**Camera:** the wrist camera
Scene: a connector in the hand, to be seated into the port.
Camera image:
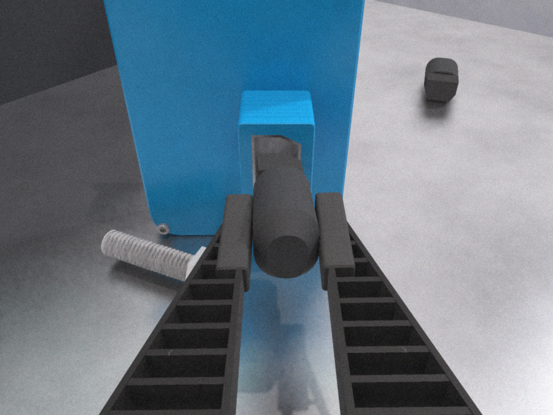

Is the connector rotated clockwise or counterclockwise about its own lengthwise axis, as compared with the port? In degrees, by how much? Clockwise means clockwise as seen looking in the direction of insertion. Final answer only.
Counterclockwise, 1°
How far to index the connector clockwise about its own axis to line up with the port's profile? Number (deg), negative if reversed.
1
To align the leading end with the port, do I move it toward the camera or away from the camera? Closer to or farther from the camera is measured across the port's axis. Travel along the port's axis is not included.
Toward
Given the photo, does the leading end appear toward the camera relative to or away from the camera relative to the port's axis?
Away
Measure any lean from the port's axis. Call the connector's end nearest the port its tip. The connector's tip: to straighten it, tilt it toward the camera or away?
Toward, by 8°.
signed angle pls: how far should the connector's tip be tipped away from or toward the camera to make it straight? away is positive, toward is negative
-8°
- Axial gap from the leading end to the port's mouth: 7 mm
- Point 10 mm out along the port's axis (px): (276, 180)
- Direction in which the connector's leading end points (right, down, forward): [-0.04, -0.50, 0.86]
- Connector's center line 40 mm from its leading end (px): (286, 245)
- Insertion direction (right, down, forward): [0.00, -0.62, 0.78]
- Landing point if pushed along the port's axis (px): (279, 169)
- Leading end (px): (280, 180)
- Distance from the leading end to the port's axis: 3 mm
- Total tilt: 9°
